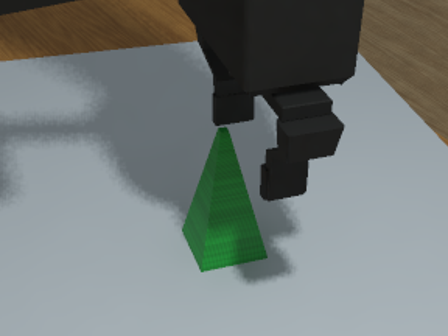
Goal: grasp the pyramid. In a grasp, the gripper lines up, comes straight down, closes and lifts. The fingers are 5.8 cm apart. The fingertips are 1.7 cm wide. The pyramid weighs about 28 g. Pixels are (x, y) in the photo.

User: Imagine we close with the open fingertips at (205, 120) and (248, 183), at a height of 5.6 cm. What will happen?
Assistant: It's held firmly, and lifts cleanly.
